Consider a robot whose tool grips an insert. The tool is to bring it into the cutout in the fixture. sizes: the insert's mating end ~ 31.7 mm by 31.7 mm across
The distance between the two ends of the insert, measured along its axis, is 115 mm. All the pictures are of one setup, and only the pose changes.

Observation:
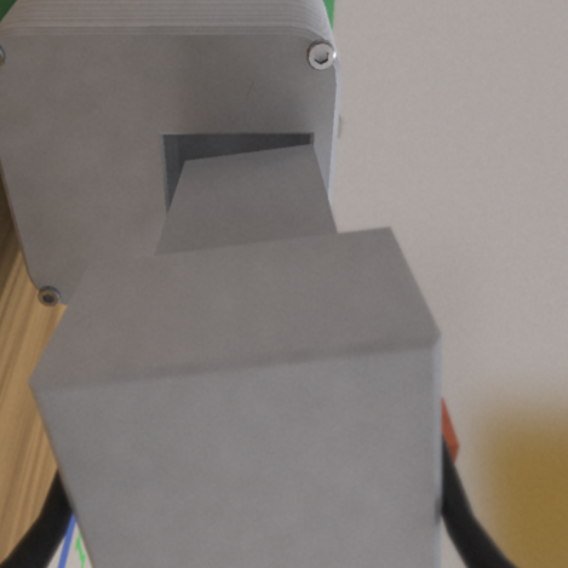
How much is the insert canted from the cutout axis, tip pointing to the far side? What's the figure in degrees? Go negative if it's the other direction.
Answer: 12
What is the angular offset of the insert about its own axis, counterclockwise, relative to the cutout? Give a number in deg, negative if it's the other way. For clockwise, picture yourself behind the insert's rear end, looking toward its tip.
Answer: 7
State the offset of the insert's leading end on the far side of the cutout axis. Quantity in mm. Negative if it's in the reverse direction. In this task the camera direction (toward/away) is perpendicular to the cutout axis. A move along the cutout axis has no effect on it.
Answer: 1.3
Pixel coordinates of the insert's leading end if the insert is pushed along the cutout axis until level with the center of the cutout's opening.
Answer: (256, 206)

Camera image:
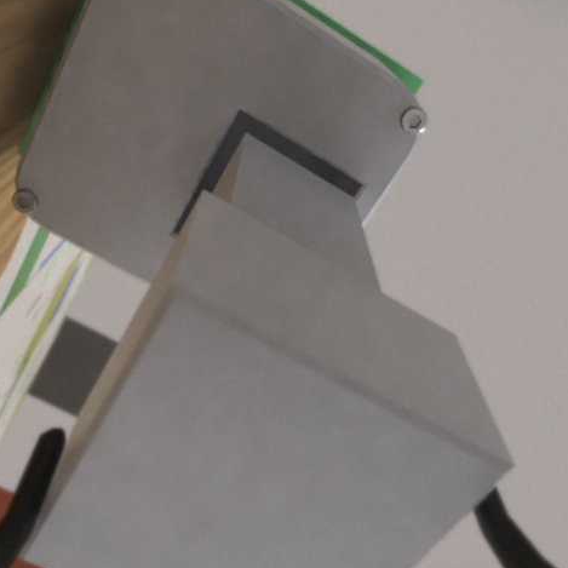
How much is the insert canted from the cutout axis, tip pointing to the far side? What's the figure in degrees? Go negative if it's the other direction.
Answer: 0
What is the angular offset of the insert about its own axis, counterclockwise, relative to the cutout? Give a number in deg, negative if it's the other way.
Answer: 0
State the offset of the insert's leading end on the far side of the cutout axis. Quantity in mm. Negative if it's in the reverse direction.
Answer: 2.0
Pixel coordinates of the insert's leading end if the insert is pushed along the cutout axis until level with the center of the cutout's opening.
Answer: (268, 217)
